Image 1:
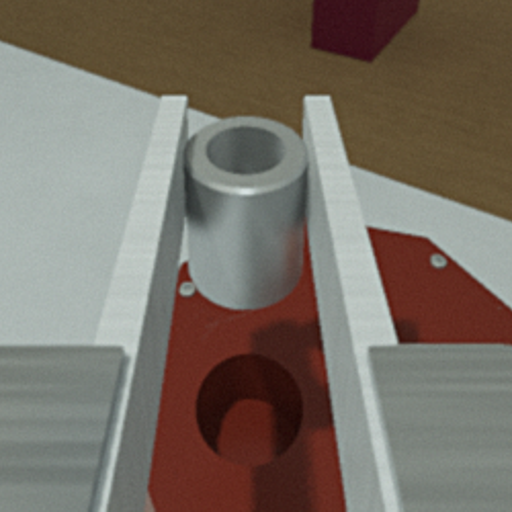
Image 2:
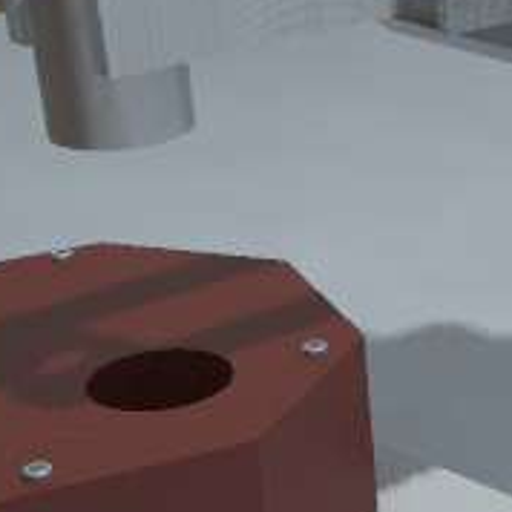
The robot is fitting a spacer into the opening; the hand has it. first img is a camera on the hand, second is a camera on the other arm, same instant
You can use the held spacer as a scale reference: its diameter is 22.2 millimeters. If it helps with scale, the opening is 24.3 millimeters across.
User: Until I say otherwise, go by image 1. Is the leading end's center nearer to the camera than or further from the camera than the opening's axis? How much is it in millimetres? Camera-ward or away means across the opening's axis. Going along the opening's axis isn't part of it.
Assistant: 0.5 mm further
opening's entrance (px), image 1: [249, 404]
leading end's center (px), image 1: [245, 260]
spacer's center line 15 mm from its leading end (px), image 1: [245, 199]
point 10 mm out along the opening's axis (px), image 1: [249, 374]
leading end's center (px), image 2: [122, 128]
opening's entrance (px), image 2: [159, 378]
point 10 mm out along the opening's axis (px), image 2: [151, 323]
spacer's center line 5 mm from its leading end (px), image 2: [117, 96]
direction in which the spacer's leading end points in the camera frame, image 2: [0.03, 0.88, 0.47]
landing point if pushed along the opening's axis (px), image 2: [159, 381]
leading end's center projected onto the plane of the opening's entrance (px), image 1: [245, 402]
